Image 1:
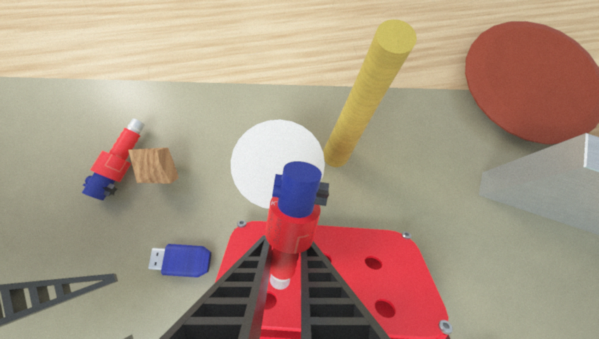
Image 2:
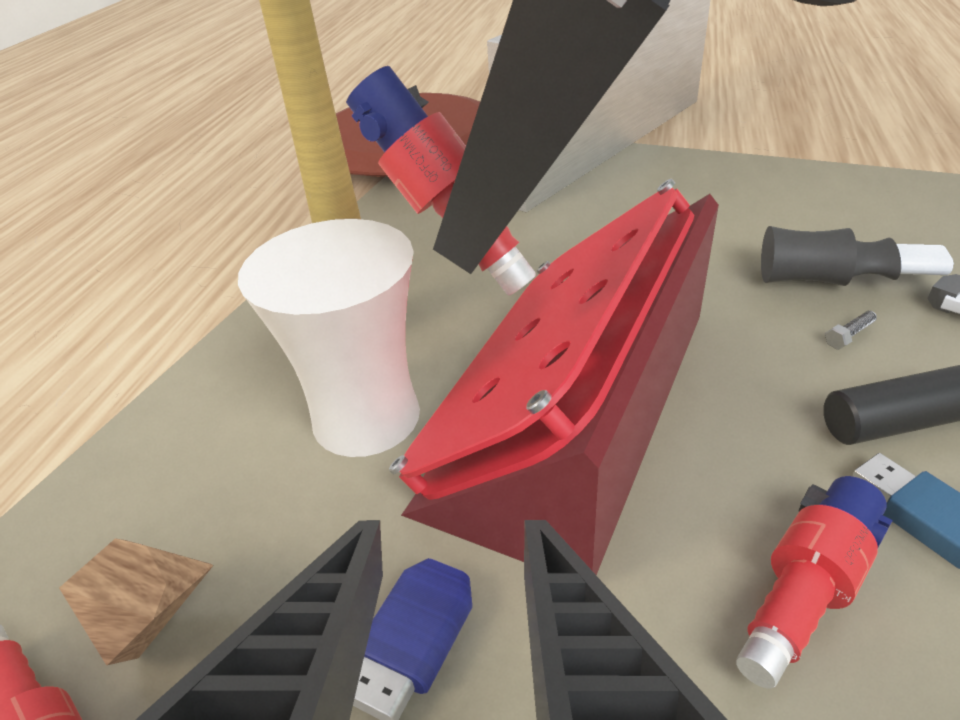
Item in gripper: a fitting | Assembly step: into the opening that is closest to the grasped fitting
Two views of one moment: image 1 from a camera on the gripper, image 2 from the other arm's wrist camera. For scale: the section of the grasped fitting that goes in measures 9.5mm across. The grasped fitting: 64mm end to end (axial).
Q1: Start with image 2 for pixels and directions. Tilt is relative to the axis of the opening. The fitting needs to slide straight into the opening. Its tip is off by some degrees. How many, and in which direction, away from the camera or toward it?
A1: 4 degrees, toward the camera.

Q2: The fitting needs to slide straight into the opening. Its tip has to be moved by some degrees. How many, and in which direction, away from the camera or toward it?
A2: 4 degrees, away from the camera.

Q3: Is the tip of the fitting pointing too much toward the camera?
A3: Yes

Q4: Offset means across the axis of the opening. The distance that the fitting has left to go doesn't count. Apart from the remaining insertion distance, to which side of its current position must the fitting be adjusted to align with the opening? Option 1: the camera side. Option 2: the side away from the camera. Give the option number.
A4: 1

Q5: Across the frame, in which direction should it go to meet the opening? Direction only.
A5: left

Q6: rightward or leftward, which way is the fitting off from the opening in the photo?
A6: rightward

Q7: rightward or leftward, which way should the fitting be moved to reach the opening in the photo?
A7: leftward

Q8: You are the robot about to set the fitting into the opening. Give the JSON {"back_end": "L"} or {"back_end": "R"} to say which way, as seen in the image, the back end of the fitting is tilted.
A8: {"back_end": "R"}

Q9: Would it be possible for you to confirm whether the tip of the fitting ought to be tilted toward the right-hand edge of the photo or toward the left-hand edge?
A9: It ought to be tilted toward the right-hand edge.

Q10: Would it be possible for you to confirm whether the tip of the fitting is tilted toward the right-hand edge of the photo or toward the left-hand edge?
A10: It is tilted toward the left-hand edge.
